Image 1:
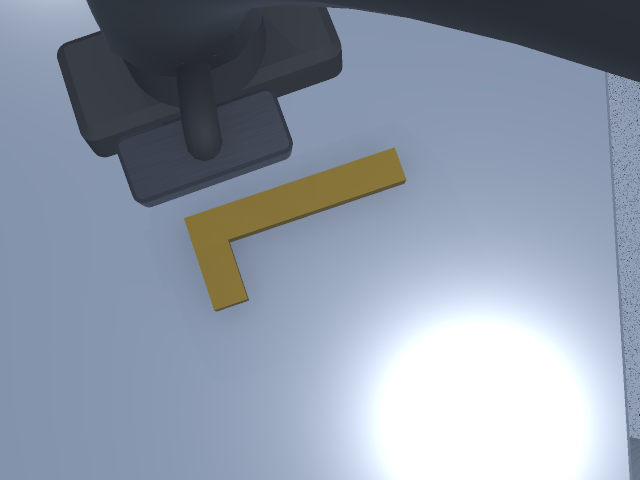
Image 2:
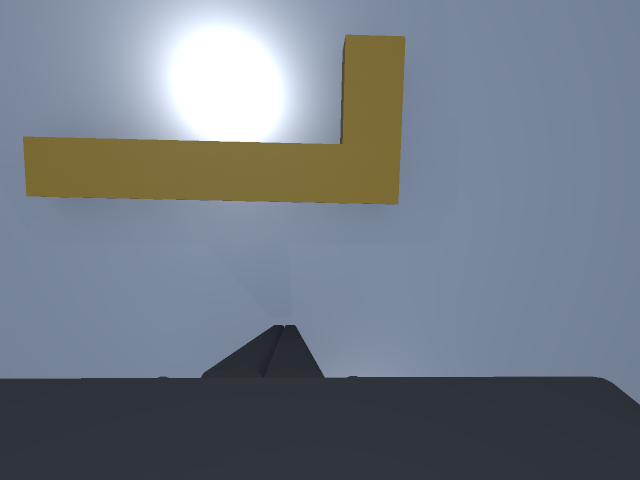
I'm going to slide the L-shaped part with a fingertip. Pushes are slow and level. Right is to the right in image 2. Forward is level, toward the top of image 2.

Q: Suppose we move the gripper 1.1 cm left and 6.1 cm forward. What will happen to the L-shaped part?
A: It slides along with almost no turn.
